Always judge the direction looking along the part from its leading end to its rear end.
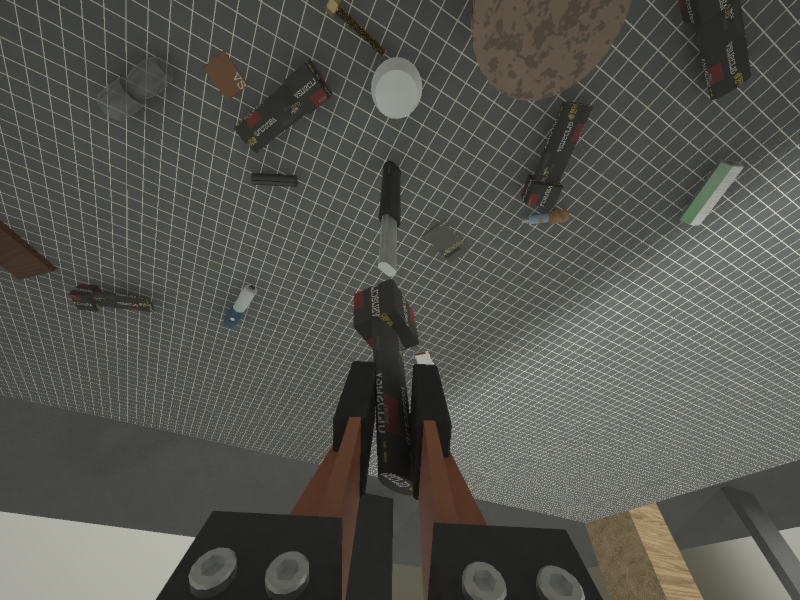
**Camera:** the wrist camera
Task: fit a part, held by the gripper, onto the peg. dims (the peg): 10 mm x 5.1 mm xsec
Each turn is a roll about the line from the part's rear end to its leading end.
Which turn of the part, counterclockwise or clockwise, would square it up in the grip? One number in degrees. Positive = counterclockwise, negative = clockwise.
27
